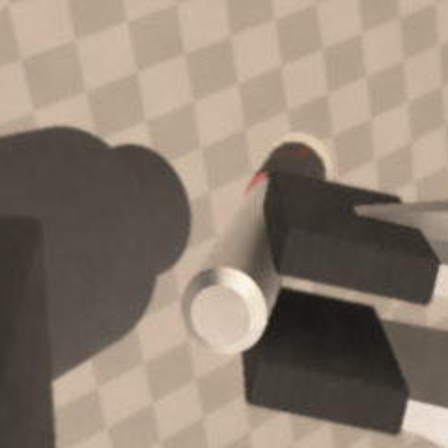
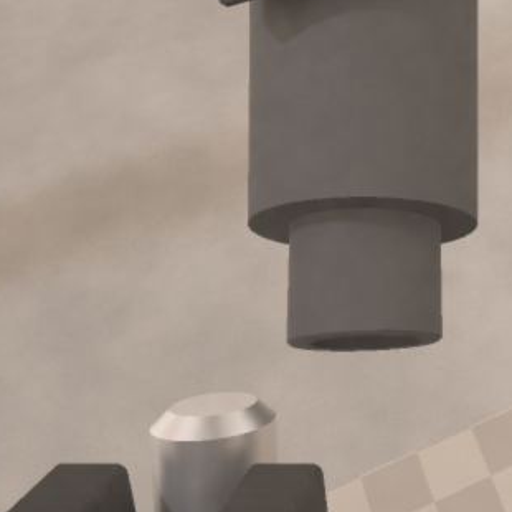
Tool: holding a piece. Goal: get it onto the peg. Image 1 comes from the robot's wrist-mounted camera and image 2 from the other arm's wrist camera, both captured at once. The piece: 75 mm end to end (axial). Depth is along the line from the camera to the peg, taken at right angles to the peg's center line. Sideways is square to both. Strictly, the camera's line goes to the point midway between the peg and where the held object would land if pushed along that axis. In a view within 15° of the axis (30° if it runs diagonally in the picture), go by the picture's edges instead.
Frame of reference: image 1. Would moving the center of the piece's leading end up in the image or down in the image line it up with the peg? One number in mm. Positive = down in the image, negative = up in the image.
13.4
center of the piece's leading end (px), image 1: (137, 209)
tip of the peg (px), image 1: (220, 315)
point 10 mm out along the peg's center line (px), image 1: (203, 348)
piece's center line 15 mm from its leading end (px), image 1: (57, 240)
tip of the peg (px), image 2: (214, 403)
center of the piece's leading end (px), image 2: (366, 342)
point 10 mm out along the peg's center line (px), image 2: (209, 300)
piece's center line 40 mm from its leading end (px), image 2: (367, 11)
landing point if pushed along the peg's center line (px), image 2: (367, 368)
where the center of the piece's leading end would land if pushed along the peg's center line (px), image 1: (143, 203)
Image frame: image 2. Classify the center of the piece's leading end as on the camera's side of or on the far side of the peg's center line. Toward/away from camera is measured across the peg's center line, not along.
far side
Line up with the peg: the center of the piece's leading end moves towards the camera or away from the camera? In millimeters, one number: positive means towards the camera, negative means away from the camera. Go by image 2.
7.9
